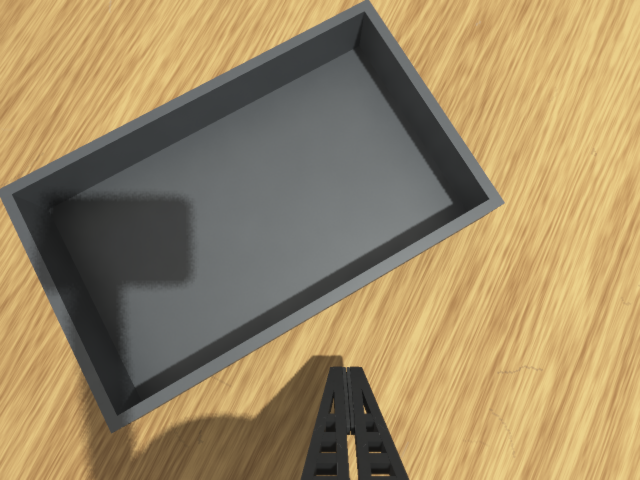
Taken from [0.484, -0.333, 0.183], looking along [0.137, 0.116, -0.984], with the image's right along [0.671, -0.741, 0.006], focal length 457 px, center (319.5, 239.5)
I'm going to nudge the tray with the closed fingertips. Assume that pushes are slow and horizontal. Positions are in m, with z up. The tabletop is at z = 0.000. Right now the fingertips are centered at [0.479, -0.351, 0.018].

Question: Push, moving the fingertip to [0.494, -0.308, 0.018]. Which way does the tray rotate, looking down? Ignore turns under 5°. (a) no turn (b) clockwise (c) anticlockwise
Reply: a
